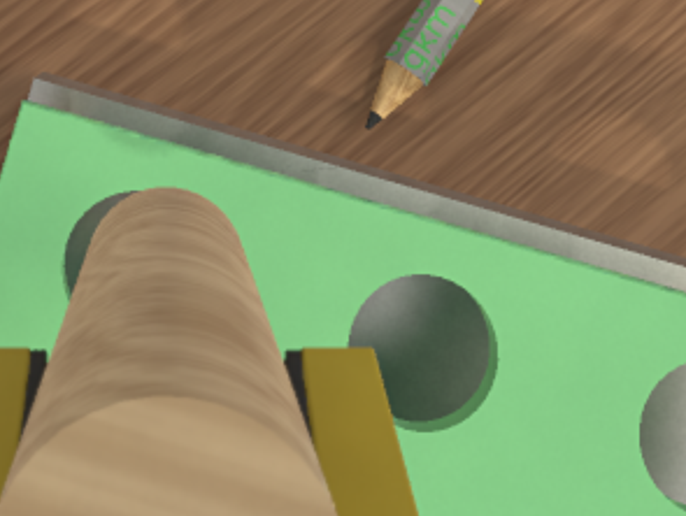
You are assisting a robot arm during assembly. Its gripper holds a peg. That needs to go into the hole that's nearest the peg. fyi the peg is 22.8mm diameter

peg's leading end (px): (165, 269)
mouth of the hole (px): (136, 267)
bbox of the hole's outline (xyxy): [62, 191, 210, 345]
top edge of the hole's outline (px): (136, 190)
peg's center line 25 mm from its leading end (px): (165, 307)
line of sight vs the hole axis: 10°
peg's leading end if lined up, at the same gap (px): (131, 306)
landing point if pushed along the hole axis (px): (165, 235)
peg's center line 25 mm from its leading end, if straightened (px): (165, 307)
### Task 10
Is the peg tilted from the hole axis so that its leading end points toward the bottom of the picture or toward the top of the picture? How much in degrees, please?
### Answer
0°
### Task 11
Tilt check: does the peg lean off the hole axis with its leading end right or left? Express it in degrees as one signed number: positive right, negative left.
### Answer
0
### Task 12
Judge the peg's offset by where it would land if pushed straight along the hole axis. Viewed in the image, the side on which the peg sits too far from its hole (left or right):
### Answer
Right
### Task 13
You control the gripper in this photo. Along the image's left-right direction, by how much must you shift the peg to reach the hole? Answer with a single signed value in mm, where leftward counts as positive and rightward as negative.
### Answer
+4.9 mm
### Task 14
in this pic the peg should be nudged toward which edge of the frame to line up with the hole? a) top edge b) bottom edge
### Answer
b
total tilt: 0°
